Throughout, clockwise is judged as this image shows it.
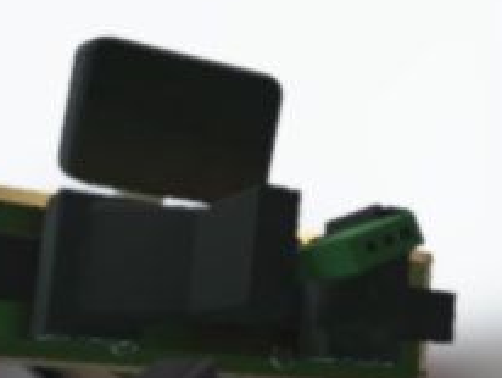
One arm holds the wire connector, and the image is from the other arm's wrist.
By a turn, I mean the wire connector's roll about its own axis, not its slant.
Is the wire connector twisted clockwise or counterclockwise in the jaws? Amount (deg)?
Counterclockwise, 28 degrees

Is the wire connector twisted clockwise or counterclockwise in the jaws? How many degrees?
Counterclockwise, 28 degrees
